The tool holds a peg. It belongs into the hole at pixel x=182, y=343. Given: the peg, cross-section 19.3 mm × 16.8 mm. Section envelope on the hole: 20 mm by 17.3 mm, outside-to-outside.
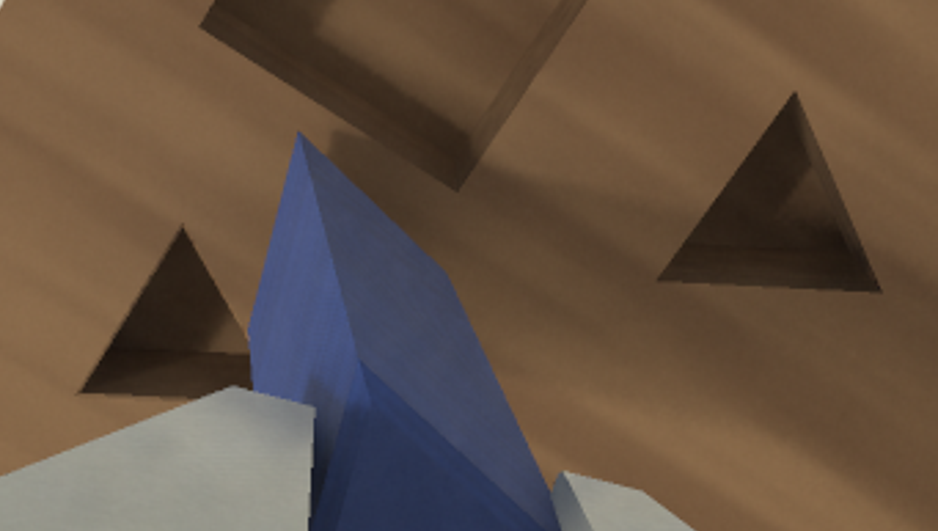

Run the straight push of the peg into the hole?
Not yet. Tilt the peg's rear end 6° left and 3° farther from the camera, pivoting on its leading end. Twist it 18° clockwise, as seen from its rear end. Shift the peg 11 mm left and 15 mm farther from the camera. Then slide it straight in.
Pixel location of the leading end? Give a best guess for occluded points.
[330, 242]
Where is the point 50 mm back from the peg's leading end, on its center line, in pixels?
[381, 432]
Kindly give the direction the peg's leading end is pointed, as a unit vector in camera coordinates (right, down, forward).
[-0.12, -0.35, 0.93]
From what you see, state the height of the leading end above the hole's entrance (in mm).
3 mm
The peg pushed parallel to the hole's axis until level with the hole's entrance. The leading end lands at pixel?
[331, 233]
